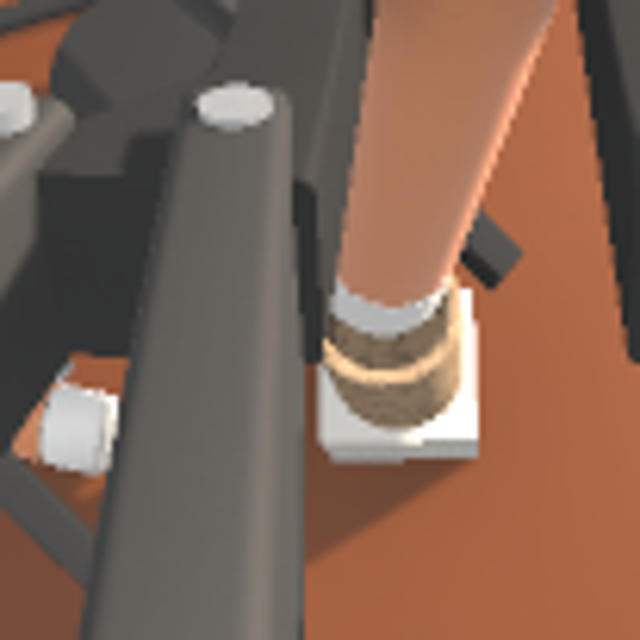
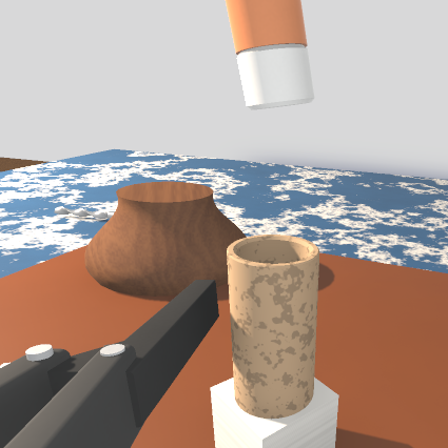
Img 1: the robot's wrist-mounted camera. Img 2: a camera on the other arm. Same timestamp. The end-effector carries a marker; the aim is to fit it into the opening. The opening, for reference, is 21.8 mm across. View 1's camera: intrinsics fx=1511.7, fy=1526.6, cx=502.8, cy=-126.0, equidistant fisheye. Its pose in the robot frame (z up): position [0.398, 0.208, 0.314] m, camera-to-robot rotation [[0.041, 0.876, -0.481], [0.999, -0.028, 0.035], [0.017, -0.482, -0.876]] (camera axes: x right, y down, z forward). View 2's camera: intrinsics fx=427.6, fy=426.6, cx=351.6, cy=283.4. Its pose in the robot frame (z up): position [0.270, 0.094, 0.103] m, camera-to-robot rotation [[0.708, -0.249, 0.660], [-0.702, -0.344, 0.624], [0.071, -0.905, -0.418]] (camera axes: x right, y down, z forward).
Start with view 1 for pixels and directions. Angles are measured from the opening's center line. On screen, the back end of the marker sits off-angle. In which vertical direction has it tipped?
Up
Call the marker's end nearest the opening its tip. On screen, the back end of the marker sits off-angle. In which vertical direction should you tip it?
Down
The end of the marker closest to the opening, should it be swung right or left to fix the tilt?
It should be swung right.
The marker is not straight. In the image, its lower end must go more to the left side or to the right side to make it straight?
right
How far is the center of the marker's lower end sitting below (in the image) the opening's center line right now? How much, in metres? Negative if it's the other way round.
+0.0041
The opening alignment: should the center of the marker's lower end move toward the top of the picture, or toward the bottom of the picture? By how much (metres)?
0.0041 m up
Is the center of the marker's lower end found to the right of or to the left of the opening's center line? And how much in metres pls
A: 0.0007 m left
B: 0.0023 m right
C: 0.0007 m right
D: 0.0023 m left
B
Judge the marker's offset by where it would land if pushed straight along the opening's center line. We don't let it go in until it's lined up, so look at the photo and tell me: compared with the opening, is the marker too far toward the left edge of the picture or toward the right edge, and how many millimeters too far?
Toward the right edge, 2.3 mm
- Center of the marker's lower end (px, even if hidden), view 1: (381,277)
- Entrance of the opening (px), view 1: (382,308)
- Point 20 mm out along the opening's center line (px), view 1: (374,281)
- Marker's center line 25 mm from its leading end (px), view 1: (399,212)
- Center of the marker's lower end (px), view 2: (281,106)
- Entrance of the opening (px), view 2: (274,248)
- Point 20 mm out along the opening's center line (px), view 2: (273,181)
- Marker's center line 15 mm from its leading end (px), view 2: (270,43)
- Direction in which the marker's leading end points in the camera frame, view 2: [0.12, 0.91, 0.39]
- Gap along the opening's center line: 0.0396 m
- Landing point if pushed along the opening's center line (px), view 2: (281,244)
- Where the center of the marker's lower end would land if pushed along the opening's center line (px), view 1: (394,332)
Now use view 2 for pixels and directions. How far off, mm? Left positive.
-2.2 mm
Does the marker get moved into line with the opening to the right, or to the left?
left
